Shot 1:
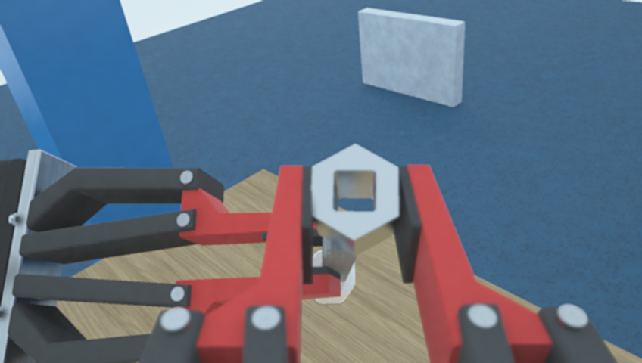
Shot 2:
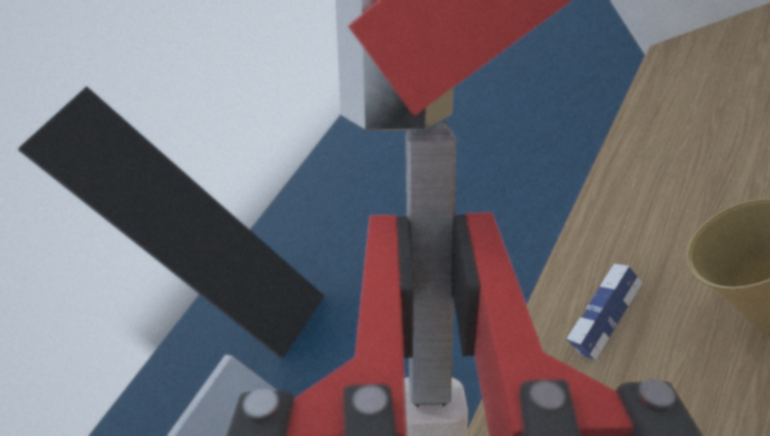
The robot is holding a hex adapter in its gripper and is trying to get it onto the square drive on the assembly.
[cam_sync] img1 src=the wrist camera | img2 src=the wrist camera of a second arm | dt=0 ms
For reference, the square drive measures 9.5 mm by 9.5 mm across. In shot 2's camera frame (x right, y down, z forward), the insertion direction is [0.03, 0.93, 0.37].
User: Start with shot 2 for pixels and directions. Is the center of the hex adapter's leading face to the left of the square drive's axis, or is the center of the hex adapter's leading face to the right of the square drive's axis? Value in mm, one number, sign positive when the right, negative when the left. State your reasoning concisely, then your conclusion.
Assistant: Leading end at (396, 115), square drive at (430, 125)
Gap along the axis ≈ 1.2 mm
Pushed straight on, it lands at (396, 121)
Its miss has a component of 33.8 px to the left
Scale that way ≈ 4.92 px/mm
Offset = 33.8 / 4.92 = 6.9 mm
So: -6.9

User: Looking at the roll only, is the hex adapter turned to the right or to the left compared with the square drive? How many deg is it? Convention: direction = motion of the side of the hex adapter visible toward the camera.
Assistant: left, 3°

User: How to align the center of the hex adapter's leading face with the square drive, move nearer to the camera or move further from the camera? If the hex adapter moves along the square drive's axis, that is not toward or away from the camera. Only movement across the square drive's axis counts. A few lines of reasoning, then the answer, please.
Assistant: Leading end at (396, 115), square drive at (430, 125)
Gap along the axis ≈ 1.2 mm
Pushed straight on, it lands at (396, 121)
Its miss has a component of 4.4 px further from the camera
Scale that way ≈ 1.08 px/mm
Offset = 4.4 / 1.08 = 4.1 mm
So: nearer
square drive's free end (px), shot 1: (340, 239)
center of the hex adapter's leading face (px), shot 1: (355, 215)
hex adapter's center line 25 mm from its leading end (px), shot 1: (354, 191)
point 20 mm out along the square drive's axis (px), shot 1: (343, 224)
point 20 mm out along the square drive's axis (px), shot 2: (430, 20)
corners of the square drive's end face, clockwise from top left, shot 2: (409, 121), (447, 120), (451, 129), (411, 130)
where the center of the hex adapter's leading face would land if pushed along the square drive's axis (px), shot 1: (355, 216)

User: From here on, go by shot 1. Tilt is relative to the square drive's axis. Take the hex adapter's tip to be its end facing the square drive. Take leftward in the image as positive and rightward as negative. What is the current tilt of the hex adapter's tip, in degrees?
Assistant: -5°
